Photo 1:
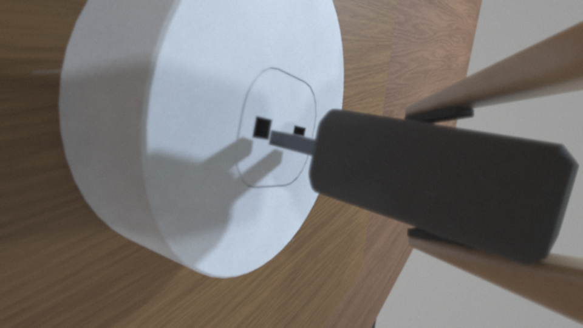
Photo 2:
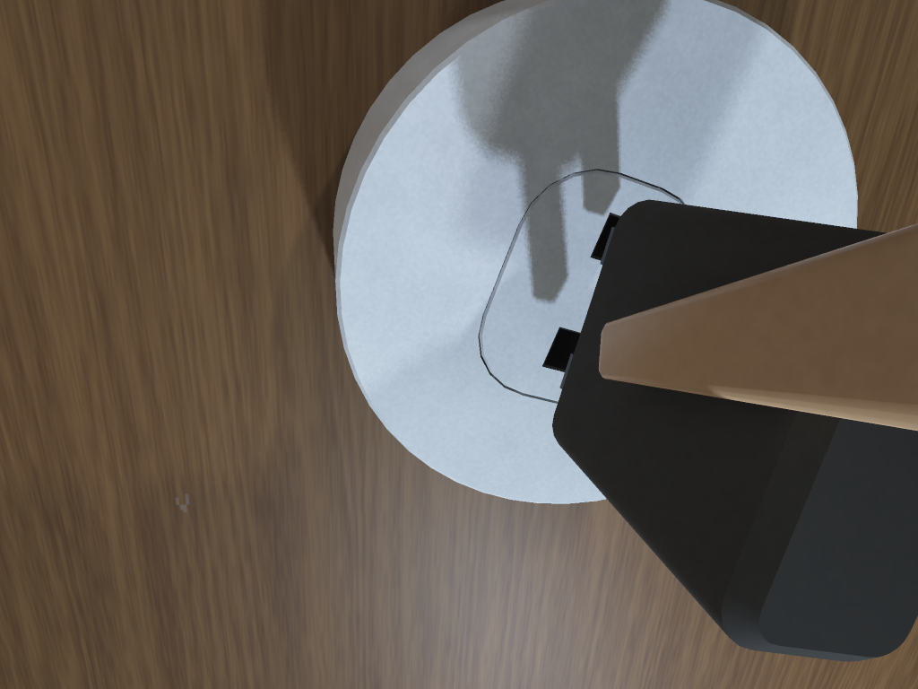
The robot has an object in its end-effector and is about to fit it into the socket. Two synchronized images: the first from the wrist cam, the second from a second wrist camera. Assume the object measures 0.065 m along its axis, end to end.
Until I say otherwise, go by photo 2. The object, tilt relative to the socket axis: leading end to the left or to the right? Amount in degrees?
left, 2°
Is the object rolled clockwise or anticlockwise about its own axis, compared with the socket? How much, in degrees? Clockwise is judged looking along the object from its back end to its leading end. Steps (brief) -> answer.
Across its leading end, its midline runs from [569, 389] to [621, 229]
Matched to the socket, that would run from [567, 388] to [623, 230]
So it's rolled about 2° anticlockwise
Answer: anticlockwise, 2°
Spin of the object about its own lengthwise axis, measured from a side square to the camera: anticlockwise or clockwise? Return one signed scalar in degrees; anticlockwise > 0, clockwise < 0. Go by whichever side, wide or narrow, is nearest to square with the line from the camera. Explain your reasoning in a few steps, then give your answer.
Across its leading end, its midline runs from [569, 389] to [621, 229]
Square to the camera, that would run from [553, 383] to [637, 236]
So it's rolled about 13° anticlockwise
Answer: 13
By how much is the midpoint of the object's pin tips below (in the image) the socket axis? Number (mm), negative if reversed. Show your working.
Leading end at [594, 311], socket at [589, 297]
Gap along the axis ≈ 6.9 mm
Pushed straight in, it lands at [581, 296]
Its miss has a component of 1.6 px toward the top of the picture
Scale that way ≈ 5.25 px/mm
Offset = 1.6 / 5.25 = 0.3 mm
Answer: -0.3
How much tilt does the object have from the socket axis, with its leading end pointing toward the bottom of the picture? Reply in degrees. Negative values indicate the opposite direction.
10
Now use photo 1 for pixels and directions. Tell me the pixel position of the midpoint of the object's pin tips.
[300, 141]
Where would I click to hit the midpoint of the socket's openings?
[282, 132]
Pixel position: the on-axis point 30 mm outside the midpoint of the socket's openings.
[376, 151]
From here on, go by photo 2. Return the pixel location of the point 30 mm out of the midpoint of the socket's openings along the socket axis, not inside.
[660, 376]
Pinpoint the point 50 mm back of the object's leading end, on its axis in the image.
[784, 414]
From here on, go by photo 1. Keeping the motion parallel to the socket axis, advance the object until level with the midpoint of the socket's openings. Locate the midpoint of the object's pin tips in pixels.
[281, 137]
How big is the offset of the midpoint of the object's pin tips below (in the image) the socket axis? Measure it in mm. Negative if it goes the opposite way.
1.5
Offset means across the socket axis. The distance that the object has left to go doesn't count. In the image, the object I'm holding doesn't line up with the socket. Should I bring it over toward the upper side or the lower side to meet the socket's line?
upper
